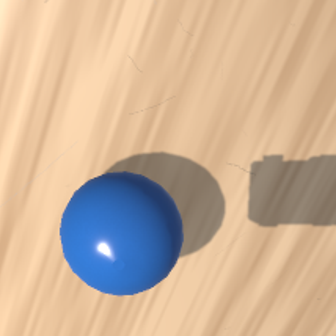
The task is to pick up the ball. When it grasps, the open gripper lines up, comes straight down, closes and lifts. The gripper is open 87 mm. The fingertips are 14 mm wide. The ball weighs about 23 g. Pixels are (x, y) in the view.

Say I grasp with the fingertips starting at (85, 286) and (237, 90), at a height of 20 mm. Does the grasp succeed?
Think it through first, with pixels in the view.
Way in: clear.
The fingers overlap it by 22 mm from their tips.
Width at the pads: 41 mm
Once gripped, the pads press on it head-on.
Weight: about 23 g
Center of mass: (122, 234), 2 mm horizontally from the middle of where it's gripped
The pads can hold that.
Answer: Yes
